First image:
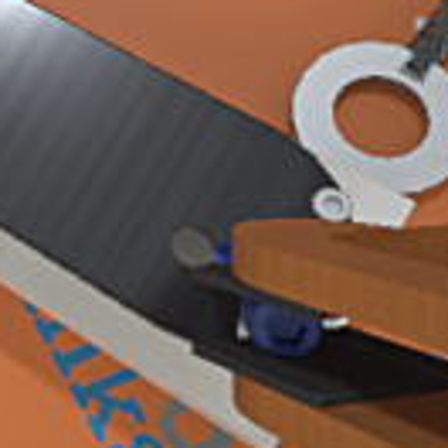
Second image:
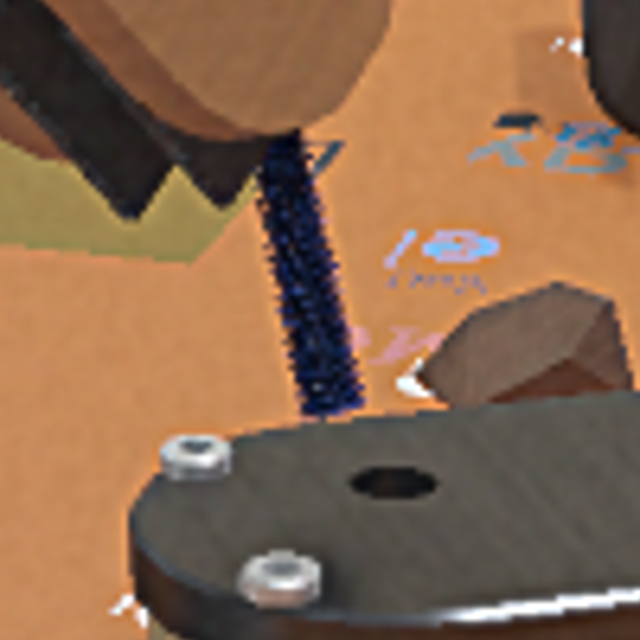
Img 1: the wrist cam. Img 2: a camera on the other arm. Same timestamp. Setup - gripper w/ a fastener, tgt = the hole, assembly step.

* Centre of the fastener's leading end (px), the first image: (233, 257)
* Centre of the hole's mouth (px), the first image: (194, 245)
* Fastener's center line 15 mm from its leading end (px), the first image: (259, 292)
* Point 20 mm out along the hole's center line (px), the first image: (220, 225)
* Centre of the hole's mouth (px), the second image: (393, 483)
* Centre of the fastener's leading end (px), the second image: (333, 411)
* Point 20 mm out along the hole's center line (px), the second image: (405, 140)
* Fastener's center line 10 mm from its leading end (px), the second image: (295, 234)
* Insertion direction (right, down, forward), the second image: [-0.06, 0.97, 0.23]
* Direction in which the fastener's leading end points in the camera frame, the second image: [0.20, 0.98, 0.03]
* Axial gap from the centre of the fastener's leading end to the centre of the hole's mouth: 4.8 mm
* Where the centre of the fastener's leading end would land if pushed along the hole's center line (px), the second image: (331, 492)
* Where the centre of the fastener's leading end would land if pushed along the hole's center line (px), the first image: (226, 261)
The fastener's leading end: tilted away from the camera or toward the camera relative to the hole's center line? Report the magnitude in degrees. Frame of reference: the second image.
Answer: Toward, 13°
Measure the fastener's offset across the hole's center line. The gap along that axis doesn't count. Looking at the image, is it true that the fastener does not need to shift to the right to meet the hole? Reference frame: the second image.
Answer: No
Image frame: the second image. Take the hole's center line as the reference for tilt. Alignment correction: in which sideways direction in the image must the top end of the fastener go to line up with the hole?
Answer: Right
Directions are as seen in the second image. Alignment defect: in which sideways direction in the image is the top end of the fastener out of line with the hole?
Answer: Left
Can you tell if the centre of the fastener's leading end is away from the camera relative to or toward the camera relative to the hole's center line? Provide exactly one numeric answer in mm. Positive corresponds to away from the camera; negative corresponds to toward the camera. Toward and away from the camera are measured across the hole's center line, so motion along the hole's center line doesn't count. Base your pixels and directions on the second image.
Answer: -1.5
